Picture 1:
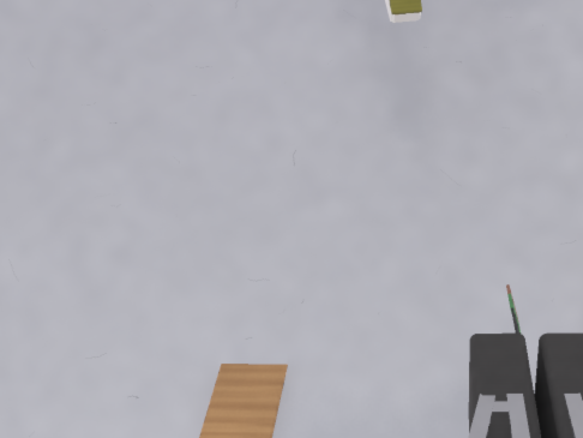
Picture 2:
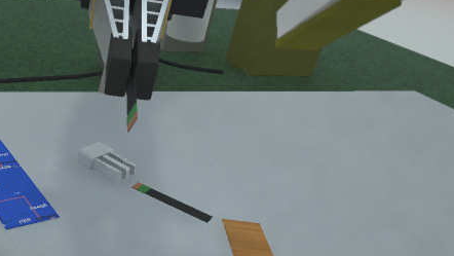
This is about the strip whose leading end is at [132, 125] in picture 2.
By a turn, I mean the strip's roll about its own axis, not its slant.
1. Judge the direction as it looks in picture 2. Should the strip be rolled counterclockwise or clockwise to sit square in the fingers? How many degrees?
counterclockwise, 16°
